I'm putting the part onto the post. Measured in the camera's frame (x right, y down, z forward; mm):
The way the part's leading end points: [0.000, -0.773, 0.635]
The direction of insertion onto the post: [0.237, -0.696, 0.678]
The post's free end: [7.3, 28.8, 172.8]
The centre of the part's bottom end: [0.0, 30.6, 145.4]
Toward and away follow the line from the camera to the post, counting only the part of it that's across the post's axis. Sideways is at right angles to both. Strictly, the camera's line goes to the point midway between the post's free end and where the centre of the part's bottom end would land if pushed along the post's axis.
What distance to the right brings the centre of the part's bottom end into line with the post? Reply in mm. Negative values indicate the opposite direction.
5
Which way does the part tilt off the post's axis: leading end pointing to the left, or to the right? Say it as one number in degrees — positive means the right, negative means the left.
-14
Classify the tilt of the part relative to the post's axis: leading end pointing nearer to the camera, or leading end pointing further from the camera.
Nearer
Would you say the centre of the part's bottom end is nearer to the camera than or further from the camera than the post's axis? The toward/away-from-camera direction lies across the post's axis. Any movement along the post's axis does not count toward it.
Nearer
